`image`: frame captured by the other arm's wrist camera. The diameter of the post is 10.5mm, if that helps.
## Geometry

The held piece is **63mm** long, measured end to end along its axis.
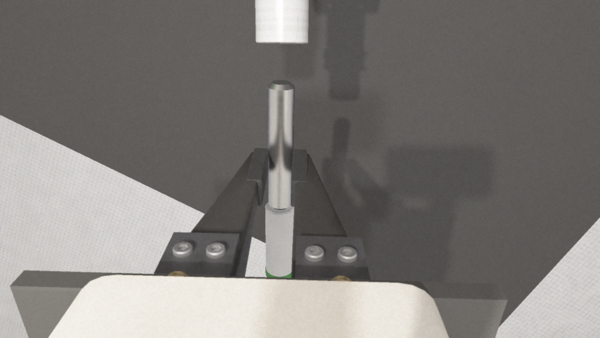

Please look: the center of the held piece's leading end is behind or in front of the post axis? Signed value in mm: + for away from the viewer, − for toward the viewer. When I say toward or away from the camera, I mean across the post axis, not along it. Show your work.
Leading end at (282, 43), post at (281, 82)
Gap along the axis ≈ 14.2 mm
Pushed straight on, it lands at (281, 81)
Its miss has a component of 1.3 px away from the viewer
Scale that way ≈ 0.7 px/mm
Offset = 1.3 / 0.7 = 1.9 mm
So: 1.9
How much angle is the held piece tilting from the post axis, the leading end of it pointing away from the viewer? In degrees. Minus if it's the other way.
-12
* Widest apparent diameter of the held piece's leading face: 52 px
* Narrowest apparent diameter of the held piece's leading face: 1 px
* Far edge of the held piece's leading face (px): (282, 43)
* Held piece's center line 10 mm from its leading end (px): (282, 14)
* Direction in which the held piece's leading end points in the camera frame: [-0.01, 0.96, 0.27]
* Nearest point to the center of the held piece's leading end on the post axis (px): (281, 43)
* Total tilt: 12 deg
